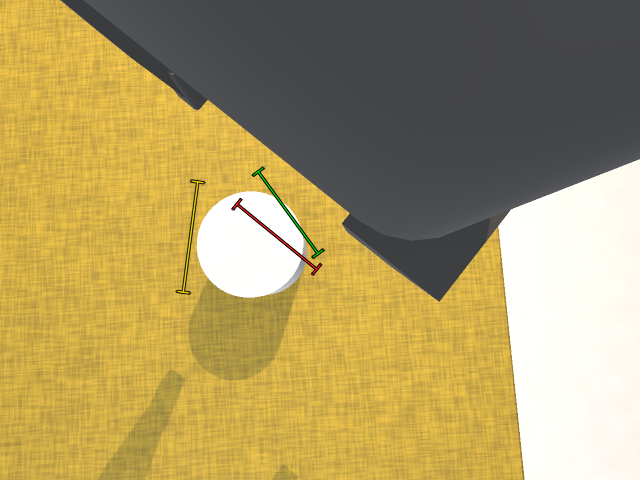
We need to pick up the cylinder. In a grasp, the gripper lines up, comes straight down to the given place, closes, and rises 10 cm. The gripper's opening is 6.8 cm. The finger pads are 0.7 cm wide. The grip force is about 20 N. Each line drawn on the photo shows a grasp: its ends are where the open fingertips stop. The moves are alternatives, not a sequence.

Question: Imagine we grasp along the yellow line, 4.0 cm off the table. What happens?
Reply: The fingers miss it, and close on air.

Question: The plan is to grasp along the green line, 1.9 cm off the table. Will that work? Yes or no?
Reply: No
